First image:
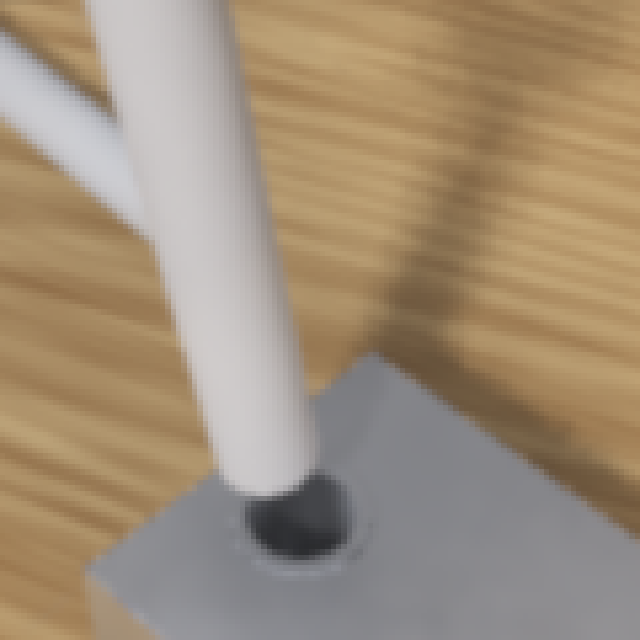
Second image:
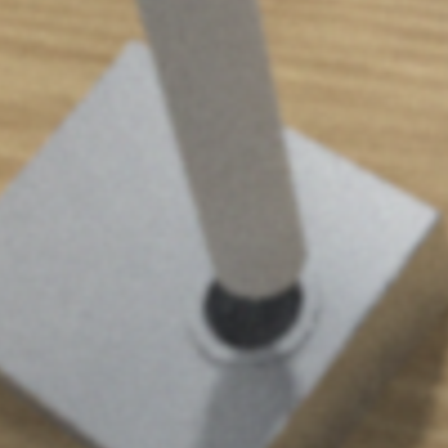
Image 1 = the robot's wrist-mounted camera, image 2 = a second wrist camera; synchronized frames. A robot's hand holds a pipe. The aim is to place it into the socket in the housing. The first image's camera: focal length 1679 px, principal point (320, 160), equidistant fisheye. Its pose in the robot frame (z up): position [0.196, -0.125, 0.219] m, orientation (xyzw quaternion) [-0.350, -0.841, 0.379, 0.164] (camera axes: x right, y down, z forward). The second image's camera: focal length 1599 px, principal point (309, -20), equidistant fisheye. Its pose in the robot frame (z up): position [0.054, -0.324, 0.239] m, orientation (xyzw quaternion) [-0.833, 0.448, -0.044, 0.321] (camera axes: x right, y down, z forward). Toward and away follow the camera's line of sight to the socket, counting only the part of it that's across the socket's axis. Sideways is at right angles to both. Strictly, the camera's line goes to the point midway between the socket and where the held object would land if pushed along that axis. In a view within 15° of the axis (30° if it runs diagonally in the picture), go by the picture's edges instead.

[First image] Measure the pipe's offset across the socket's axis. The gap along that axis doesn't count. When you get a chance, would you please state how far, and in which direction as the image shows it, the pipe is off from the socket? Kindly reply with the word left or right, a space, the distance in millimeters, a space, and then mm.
left 4.5 mm
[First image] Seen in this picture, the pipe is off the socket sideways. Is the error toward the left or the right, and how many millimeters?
Toward the left, 4.5 mm
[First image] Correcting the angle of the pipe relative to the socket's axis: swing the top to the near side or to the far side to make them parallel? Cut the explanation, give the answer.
Far side
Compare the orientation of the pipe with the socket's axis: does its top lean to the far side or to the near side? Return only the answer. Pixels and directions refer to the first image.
Near side
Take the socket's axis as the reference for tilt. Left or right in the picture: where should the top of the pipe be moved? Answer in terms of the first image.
Right
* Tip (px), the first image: (267, 451)
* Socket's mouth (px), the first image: (301, 513)
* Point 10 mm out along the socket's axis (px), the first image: (301, 469)
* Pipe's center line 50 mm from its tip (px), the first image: (205, 199)
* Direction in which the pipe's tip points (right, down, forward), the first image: [0.11, 0.68, 0.73]
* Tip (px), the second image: (259, 255)
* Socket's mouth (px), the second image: (252, 303)
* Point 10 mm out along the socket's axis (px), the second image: (235, 274)
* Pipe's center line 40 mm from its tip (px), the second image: (214, 71)
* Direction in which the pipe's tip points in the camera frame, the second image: [0.11, 0.68, 0.73]
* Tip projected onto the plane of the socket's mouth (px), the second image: (282, 296)
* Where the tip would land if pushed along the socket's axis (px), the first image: (268, 514)
